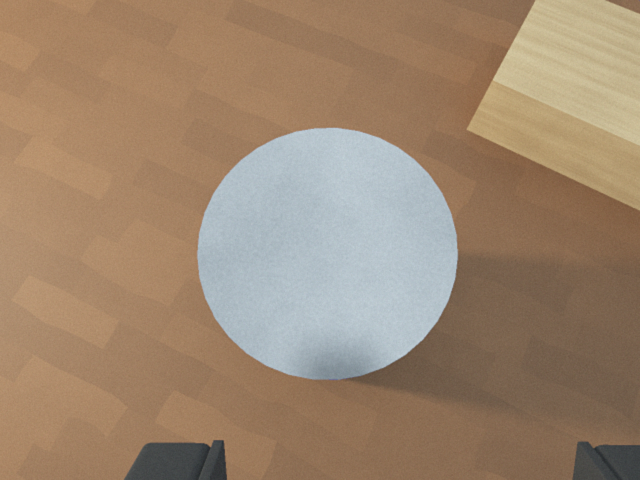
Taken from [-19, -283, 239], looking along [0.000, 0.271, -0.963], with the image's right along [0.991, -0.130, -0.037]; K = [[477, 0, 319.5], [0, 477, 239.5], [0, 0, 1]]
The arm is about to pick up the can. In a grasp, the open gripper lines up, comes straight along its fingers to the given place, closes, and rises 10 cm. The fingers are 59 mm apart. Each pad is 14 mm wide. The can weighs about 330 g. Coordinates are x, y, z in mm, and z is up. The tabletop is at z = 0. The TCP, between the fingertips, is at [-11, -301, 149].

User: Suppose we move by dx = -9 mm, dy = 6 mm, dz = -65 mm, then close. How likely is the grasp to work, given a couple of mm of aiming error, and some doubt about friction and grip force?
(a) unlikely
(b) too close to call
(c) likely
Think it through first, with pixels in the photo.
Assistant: Open fingertips: [242, 413] and [435, 413]
Their height above the table: 83 mm
Way in: clear.
Between the pads: nothing. They close 5 mm to the side of it.
Answer: a
